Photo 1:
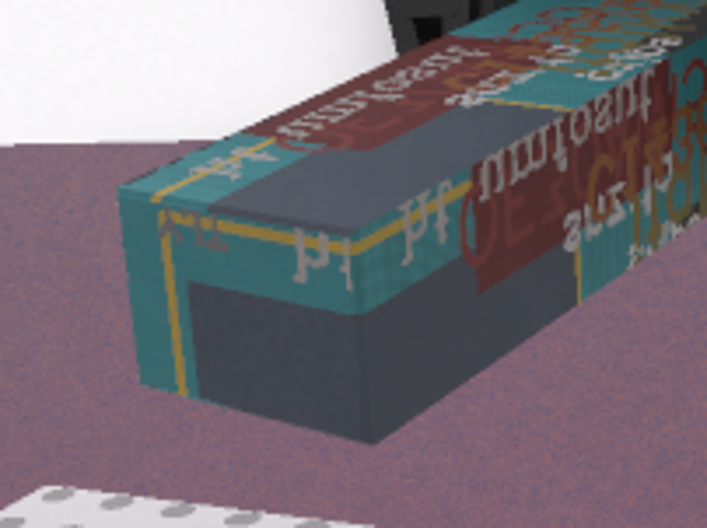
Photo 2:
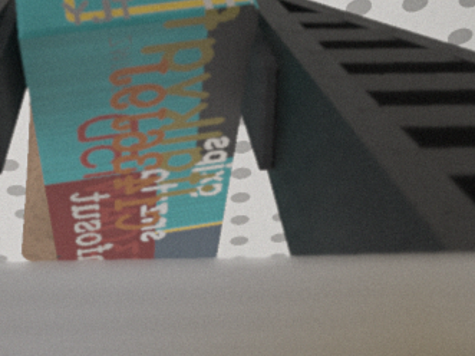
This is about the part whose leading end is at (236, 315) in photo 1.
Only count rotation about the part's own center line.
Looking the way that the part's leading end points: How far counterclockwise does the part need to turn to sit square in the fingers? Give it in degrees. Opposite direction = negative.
-8
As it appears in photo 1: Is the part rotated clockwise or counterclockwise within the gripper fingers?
clockwise
